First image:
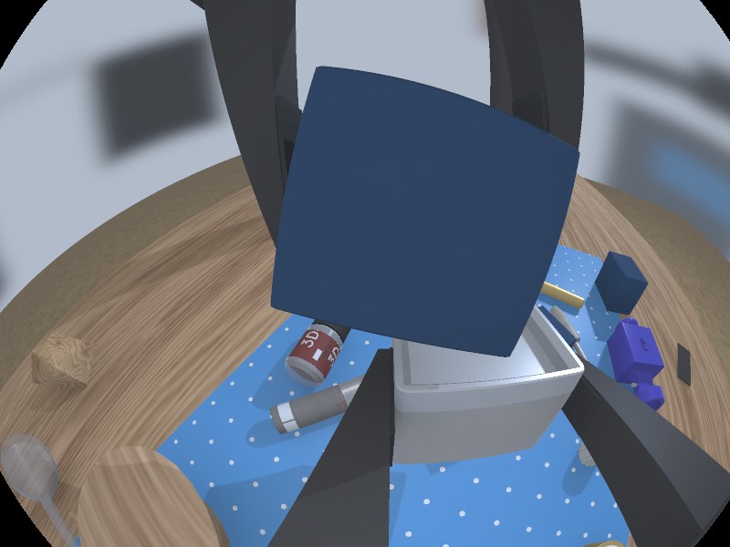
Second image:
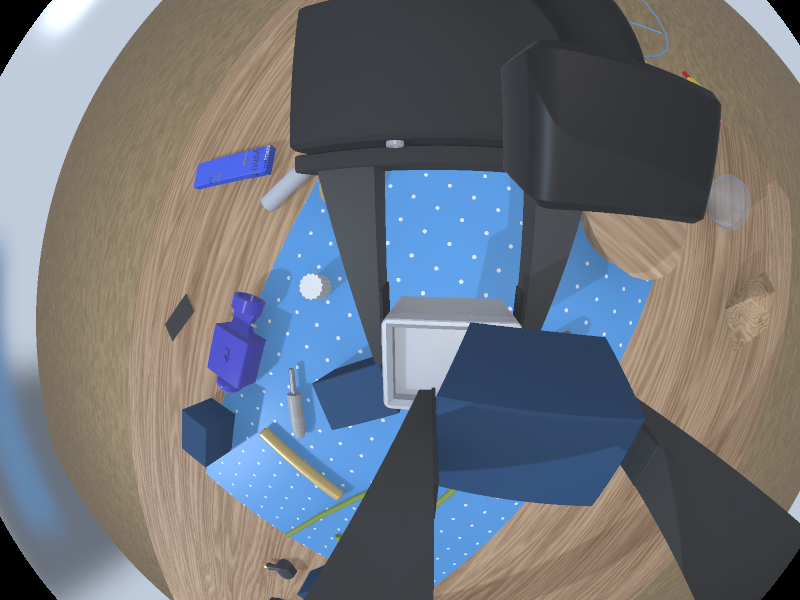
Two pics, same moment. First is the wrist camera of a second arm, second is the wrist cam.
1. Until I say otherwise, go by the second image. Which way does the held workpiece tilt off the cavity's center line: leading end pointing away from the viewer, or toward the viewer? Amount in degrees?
toward, 1 degree

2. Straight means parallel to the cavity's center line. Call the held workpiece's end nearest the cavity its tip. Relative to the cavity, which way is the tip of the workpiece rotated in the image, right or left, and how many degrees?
Right, 15 degrees

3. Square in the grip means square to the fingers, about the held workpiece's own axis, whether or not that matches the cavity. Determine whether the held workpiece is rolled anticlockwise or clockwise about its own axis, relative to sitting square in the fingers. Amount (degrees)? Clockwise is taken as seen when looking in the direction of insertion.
anticlockwise, 1 degree

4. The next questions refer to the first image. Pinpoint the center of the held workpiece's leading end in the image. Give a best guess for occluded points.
(394, 302)

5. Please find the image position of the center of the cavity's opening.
(484, 334)

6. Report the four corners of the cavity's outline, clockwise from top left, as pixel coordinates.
(405, 306), (527, 304), (572, 363), (412, 378)

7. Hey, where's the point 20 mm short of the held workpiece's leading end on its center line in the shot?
(422, 202)

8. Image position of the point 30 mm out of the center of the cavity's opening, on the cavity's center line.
(506, 220)

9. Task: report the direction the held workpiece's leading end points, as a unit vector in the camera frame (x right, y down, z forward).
[-0.23, 0.92, 0.30]

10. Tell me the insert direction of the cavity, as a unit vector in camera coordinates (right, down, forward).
[0.01, 0.92, 0.40]

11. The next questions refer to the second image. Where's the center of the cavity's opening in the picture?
(449, 370)

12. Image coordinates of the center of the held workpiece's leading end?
(531, 372)

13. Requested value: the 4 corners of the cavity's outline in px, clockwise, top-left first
(391, 328), (512, 333), (501, 406), (392, 401)

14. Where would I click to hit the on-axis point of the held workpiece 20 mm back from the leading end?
(531, 415)

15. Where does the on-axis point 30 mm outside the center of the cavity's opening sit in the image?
(449, 422)

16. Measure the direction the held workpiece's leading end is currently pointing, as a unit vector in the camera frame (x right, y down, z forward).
[0.36, -0.30, 0.88]

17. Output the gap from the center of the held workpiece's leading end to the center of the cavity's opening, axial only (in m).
0.014 m

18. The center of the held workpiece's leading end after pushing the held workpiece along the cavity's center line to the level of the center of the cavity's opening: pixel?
(520, 353)

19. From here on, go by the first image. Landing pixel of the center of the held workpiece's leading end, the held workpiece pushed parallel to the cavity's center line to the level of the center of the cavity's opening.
(392, 355)

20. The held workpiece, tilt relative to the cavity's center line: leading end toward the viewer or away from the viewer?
toward

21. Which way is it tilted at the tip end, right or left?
left

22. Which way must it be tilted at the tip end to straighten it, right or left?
right
